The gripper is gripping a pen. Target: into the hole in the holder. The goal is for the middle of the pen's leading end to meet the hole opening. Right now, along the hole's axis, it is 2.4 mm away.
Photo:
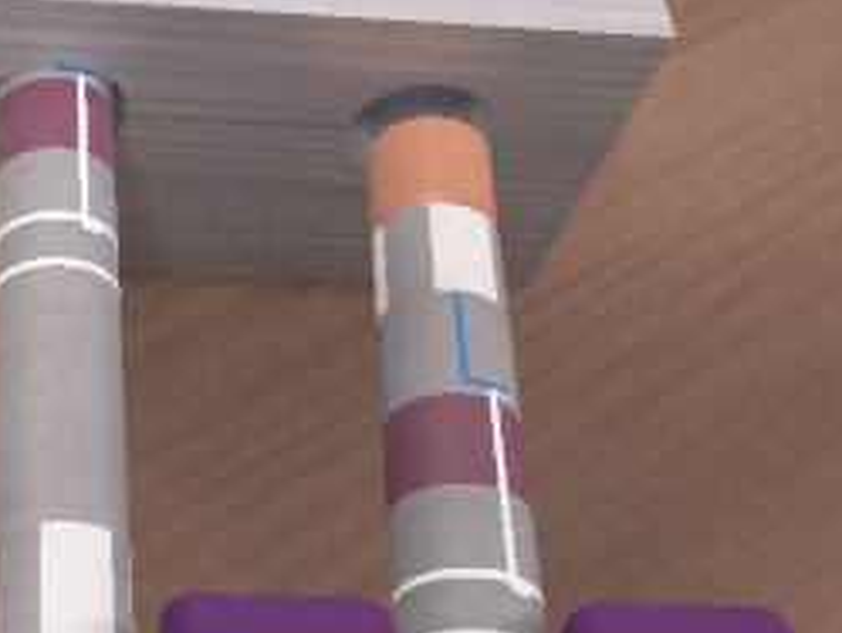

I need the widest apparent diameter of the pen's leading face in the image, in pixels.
94

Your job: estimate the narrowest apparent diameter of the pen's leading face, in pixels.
61

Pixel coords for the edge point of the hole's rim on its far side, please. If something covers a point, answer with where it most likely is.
(427, 174)

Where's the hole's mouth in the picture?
(418, 132)

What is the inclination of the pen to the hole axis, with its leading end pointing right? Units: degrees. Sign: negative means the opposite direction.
4

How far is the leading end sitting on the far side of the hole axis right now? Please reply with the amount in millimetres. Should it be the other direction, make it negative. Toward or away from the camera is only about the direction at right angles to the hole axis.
-1

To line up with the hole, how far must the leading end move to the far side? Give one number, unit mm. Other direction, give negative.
1

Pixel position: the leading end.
(426, 147)

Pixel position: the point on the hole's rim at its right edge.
(493, 118)

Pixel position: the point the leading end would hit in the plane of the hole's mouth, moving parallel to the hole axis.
(422, 125)

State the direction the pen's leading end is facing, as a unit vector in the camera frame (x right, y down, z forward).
[0.10, -0.74, 0.67]

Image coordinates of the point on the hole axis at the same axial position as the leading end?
(423, 155)

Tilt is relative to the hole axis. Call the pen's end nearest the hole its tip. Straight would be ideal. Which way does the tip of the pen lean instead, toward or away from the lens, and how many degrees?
Away from the lens, 5°

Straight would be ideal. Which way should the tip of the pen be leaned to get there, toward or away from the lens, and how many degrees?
Toward the lens, 5°

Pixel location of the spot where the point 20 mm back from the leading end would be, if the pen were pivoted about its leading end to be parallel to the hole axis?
(468, 362)
